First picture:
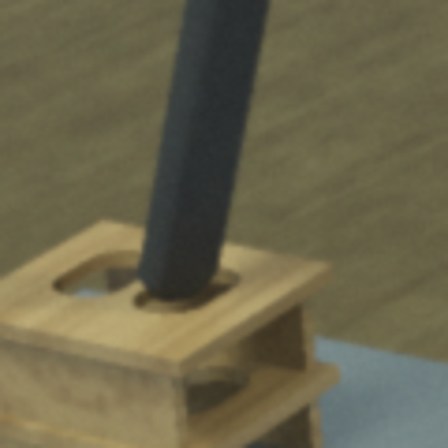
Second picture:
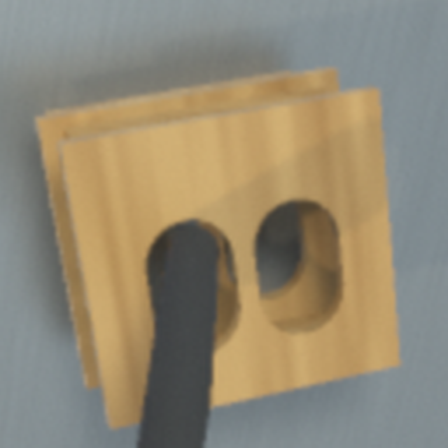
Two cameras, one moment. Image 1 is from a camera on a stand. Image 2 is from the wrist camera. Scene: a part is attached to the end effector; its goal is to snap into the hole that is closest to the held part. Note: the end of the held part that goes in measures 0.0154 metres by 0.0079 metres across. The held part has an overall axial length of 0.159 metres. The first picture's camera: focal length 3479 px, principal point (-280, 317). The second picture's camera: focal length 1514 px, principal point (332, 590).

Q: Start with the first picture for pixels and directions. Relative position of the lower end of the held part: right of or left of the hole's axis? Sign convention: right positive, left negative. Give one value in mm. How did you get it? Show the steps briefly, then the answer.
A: Leading end at (174, 292), hole at (186, 289)
Gap along the axis ≈ 1.1 mm
Pushed straight in, it lands at (174, 298)
Its miss has a component of 12.7 px left
Scale that way ≈ 5.86 px/mm
Offset = 12.7 / 5.86 = 2.2 mm
Answer: -2.2
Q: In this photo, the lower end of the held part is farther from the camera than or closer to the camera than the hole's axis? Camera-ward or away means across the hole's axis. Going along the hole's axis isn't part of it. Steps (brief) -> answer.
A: The first picture: leading end at (174, 292), hole at (186, 289)
The second picture: leading end at (190, 267), hole at (193, 289)
Let g be the gap along the axis, d the offset away from the first picture's camera, and s the offset to the right in the first picture
s ≈ -2.2 mm
In the first picture it looks -0.3 mm out along the axis: 0.92 g + 0.39 d = -0.3
In the second picture it looks -2.7 mm out along the axis: 0.37 g + 0.93 d + 0.08 s = -2.7
Solving: g = 1.0 mm, d = -3.1 mm
Answer: Closer
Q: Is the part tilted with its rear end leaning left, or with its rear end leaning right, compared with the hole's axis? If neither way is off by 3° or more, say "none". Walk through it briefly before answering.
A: Leading end at (174, 292)
50 mm back along its center line: (221, 38)
If it were straight, that would be at (147, 16)
The difference has a component of 71.0 px right
At about 6.12 px/mm, that's 71.0 / 6.12 = 11.6 mm
Its rear end leans asin(11.6 / 50) = 13° that way, so its leading end points left
Answer: Right
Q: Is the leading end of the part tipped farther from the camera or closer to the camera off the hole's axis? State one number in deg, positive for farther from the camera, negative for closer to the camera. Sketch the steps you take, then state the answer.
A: If it were straight, the part would be seen about 67° from end-on
It's seen about 58° from end-on
Its rear end leans 67 - 58 = 9° closer to the camera, so its leading end points farther from the camera
Answer: 9
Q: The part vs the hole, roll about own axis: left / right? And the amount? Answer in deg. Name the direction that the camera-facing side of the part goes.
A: Left, 18°
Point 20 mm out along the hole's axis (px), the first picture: (176, 182)
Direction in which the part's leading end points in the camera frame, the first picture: [-0.08, 0.83, 0.55]
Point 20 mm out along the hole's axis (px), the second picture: (229, 327)
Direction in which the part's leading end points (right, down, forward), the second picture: [-0.05, -0.50, 0.87]
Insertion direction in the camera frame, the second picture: [-0.33, -0.44, 0.83]
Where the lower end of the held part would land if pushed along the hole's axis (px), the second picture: (188, 265)
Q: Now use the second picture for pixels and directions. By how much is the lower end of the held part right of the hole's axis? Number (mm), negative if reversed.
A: -0.6
